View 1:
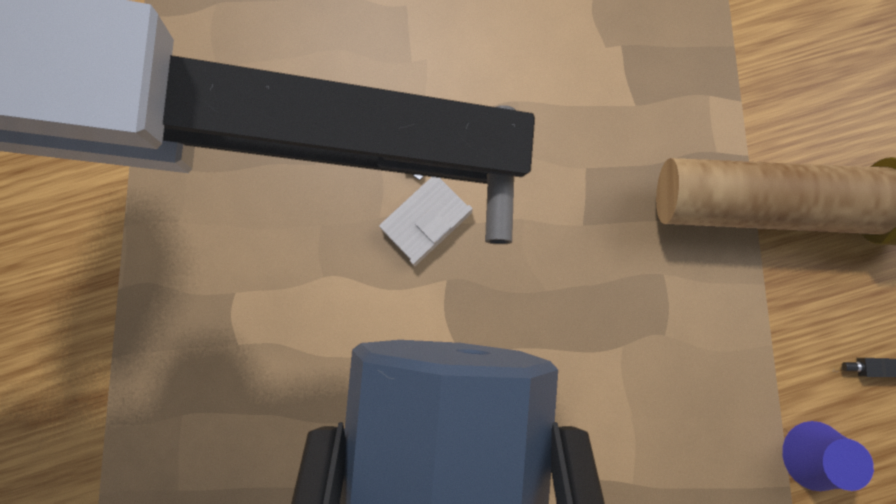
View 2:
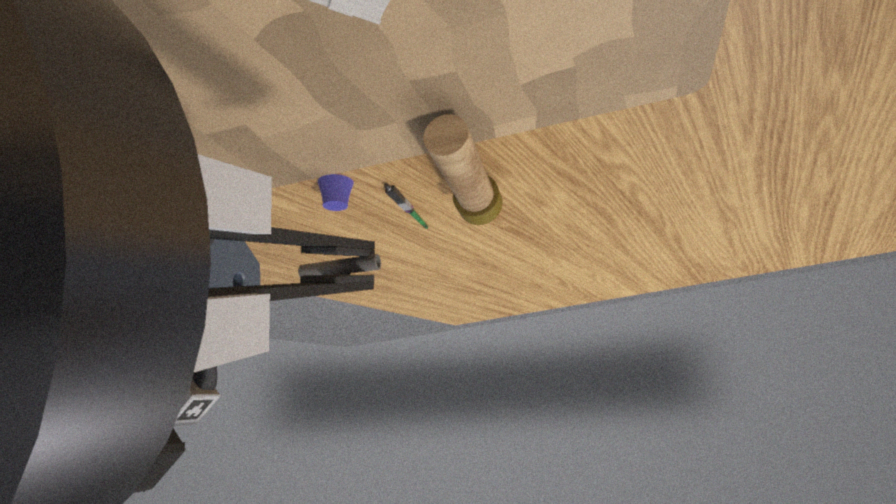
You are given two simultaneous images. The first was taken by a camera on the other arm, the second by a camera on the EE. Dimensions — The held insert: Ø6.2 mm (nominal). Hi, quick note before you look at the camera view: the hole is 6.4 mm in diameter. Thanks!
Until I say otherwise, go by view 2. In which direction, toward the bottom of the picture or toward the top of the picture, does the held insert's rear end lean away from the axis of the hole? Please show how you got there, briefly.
Leading end at [302, 272]
30 mm back along its center line: [374, 262]
If it were straight, that would be at [374, 273]
The difference has a component of 11.5 px toward the top of the picture
At about 2.66 px/mm, that's 11.5 / 2.66 = 4.3 mm
Its rear end leans asin(4.3 / 30) = 8° that way, so its leading end points toward the bottom of the picture
=> up
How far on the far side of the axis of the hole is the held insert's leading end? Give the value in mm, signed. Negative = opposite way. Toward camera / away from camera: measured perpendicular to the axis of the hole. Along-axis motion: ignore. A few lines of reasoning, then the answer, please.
View 2: leading end at [302, 272], hole at [239, 281]
View 1: leading end at [498, 241], hole at [473, 351]
Let g be the gap along the axis, d the offset away from view 2's camera, and s the offset downward in view 2
s ≈ -4.0 mm
In view 2 it looks 22.5 mm out along the axis: 0.8 g + 0.6 d + 0.01 s = 22.5
In view 1 it looks 3.8 mm across the axis (right is positive): 0.97 d + 0.25 s = 3.8
Solving: g = 24.5 mm, d = 4.9 mm
=> 4.9
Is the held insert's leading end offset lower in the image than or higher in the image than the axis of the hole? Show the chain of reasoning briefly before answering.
Leading end at [302, 272], hole at [239, 281]
Gap along the axis ≈ 24.4 mm
Pushed straight in, it lands at [247, 271]
Its miss has a component of 10.0 px toward the top of the picture
Scale that way ≈ 2.53 px/mm
Offset = 10.0 / 2.53 = 4.0 mm
=> higher
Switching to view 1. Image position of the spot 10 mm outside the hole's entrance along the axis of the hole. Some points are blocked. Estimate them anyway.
[476, 305]
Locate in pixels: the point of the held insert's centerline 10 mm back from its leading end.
[500, 199]
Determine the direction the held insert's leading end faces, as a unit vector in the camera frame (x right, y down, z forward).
[-0.05, 0.98, -0.20]
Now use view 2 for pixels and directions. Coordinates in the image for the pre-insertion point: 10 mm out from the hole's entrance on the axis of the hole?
[261, 281]
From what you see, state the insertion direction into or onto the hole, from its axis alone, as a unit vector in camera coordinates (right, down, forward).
[-0.97, -0.01, 0.23]
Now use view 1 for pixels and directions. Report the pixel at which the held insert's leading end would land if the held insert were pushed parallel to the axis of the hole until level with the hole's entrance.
[490, 350]
